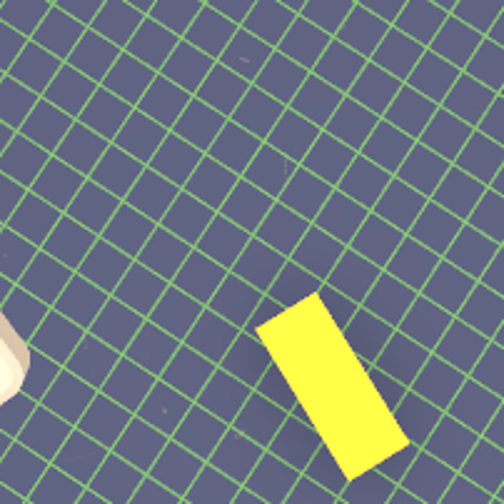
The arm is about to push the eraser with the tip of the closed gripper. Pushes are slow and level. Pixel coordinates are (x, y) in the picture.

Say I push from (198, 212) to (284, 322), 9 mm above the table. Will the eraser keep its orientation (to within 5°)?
Yes.

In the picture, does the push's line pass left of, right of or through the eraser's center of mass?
Through it

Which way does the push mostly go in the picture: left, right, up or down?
down
